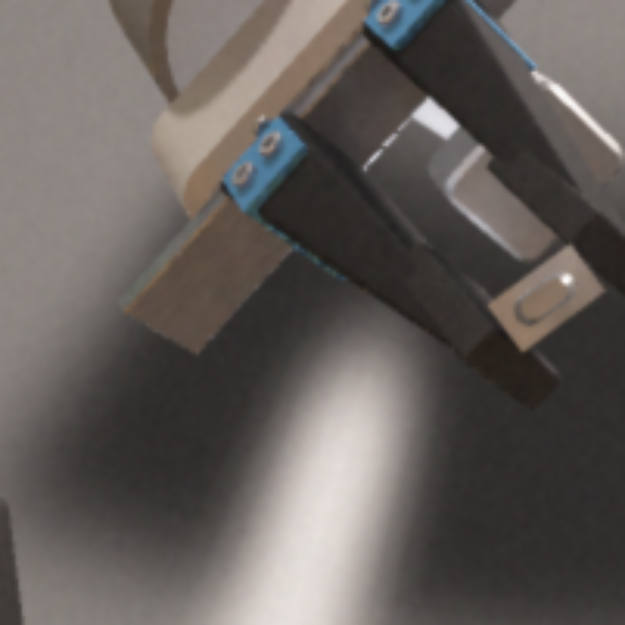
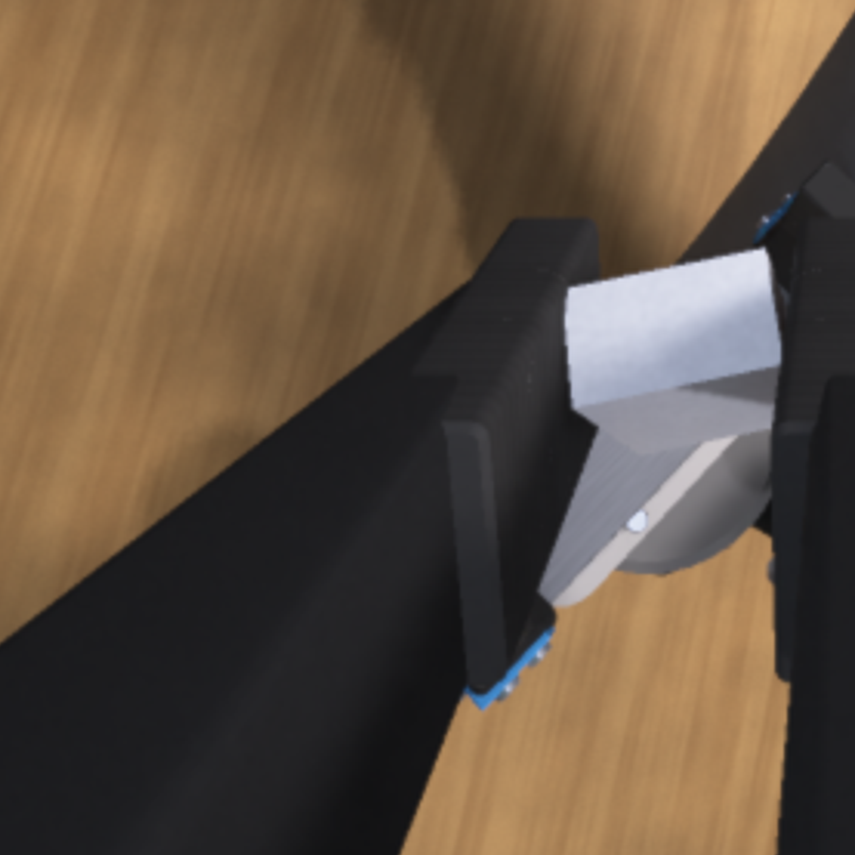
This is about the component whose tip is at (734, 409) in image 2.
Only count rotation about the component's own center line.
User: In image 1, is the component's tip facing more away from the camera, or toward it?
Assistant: Toward
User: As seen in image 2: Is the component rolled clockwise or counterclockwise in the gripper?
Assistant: Counterclockwise
